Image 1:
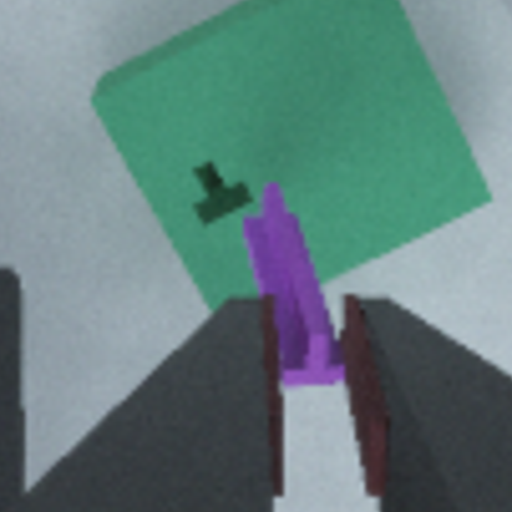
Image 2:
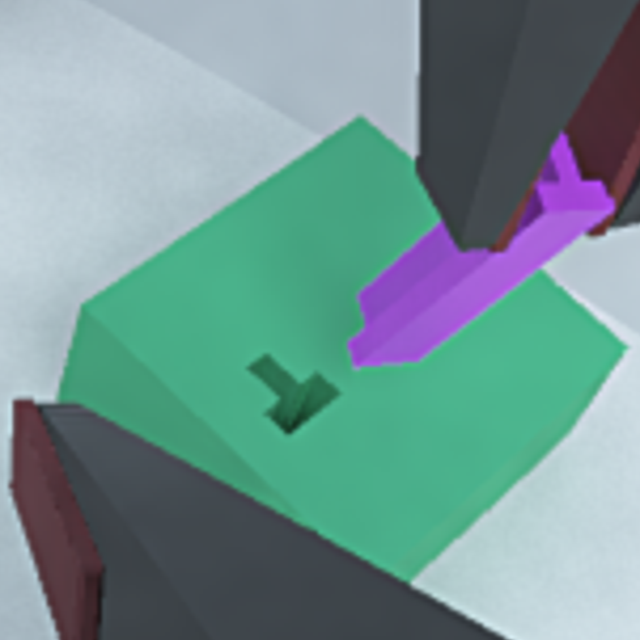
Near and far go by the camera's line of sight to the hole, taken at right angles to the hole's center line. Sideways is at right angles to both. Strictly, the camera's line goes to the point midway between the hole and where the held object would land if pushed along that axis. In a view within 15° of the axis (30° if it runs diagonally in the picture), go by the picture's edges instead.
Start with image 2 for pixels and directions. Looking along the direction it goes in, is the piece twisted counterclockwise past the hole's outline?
No.
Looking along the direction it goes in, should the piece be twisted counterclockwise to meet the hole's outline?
Yes.
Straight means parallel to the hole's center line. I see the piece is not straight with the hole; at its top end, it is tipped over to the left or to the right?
It is tipped to the right.
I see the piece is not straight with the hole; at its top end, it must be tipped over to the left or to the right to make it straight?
It must be tipped to the left.
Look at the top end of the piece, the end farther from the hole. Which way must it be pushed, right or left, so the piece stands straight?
Left
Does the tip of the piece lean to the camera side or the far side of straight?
It leans to the far side, by 6°.
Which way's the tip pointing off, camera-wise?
Away from the camera.
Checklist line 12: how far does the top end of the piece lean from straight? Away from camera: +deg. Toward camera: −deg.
-6°
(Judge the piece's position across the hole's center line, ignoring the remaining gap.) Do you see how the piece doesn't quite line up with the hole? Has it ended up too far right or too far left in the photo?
It's ended up too far right.
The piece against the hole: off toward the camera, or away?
away
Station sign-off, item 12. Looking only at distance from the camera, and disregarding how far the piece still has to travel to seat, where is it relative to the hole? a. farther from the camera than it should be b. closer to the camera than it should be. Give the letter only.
a
